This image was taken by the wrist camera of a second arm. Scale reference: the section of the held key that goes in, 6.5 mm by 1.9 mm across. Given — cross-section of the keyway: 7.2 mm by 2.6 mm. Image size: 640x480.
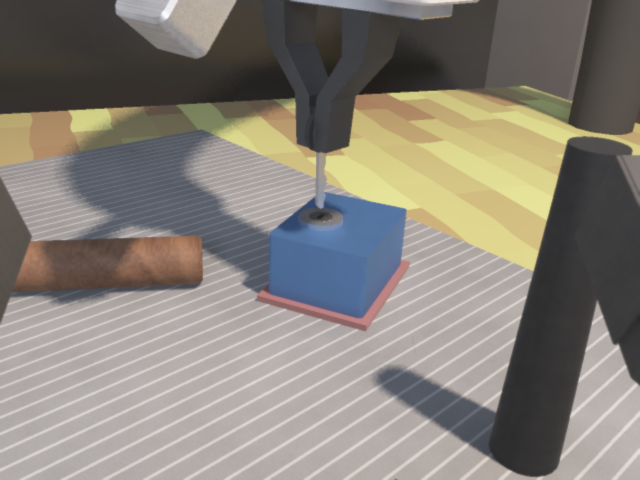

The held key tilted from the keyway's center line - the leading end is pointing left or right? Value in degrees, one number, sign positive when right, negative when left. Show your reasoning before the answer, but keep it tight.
Leading end at [320, 207]
20 mm back along its center line: [321, 171]
If it were straight, that would be at [322, 170]
The difference has a component of 0.9 px left
At about 1.99 px/mm, that's 0.9 / 1.99 = 0.5 mm
Its top leans asin(0.5 / 20) = 1° that way, so its leading end points right
Answer: 1
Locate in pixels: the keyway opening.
[320, 216]
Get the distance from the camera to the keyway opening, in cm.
32.7 cm
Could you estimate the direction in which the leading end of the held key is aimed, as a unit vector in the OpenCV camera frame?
[-0.02, 0.87, 0.49]
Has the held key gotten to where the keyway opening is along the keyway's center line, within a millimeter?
no
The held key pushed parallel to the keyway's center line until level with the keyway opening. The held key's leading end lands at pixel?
[320, 217]
